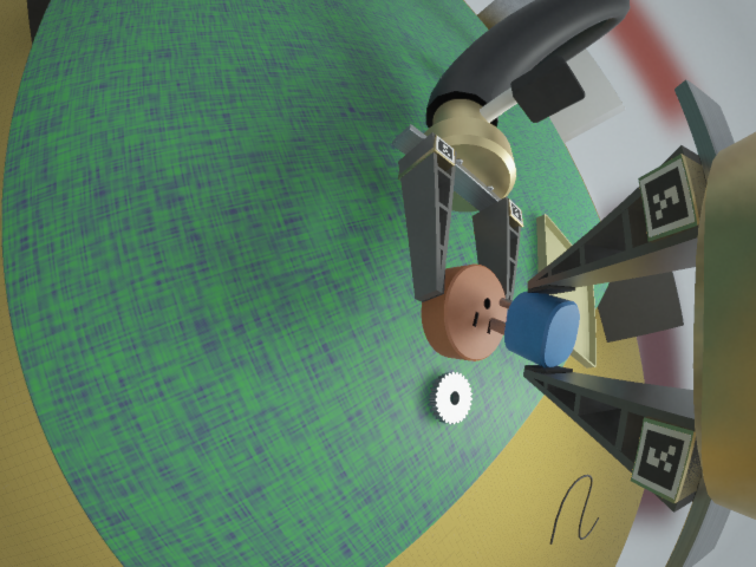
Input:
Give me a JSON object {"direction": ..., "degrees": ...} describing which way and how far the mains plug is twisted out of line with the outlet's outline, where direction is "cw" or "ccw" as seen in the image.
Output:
{"direction": "ccw", "degrees": 27.2}
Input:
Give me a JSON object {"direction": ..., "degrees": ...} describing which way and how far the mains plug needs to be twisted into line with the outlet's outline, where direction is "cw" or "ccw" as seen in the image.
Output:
{"direction": "cw", "degrees": 27.2}
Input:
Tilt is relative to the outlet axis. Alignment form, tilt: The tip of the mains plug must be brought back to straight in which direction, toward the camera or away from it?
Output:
The tip must be brought back 7.1° toward the camera.
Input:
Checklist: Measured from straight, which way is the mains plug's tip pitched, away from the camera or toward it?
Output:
The tip is pitched 7.1° away from the camera.
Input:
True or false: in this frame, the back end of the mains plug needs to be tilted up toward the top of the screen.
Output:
True
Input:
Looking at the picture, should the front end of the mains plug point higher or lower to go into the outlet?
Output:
lower
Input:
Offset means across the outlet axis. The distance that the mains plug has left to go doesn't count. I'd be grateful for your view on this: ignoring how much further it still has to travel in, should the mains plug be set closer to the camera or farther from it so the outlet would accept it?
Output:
closer
